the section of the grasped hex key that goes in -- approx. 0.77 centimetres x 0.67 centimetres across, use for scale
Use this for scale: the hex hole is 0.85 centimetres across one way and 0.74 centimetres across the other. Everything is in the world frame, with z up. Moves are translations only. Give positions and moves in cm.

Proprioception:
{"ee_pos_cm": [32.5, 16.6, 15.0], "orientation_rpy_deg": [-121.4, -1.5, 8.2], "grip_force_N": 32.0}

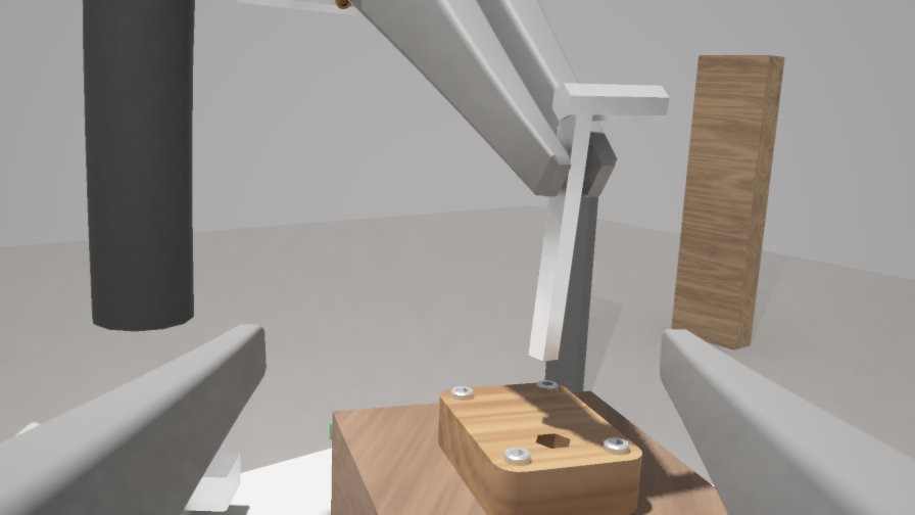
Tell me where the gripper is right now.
[32.5, 16.6, 15.0]
